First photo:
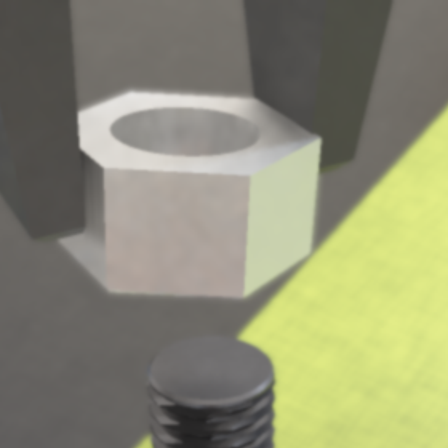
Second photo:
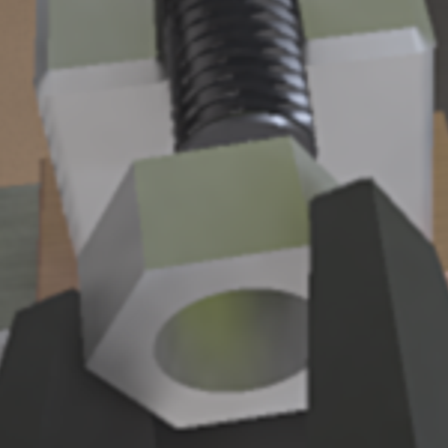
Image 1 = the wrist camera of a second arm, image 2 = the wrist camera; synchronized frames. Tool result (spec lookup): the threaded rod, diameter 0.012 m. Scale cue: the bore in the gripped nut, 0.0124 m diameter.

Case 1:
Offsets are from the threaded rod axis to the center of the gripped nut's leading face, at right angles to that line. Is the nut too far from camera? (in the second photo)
No
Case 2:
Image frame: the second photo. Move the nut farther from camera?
Yes
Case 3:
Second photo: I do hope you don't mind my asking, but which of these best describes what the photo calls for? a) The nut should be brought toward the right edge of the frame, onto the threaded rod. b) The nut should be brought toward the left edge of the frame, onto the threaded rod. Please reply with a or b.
a
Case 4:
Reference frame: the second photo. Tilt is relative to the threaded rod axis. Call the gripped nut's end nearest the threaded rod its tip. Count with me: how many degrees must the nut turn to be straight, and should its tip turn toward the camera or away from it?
3 degrees, toward the camera.
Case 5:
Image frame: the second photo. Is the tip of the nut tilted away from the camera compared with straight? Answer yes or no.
yes
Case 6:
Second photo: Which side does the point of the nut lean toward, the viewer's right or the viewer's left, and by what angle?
The viewer's left, 3°
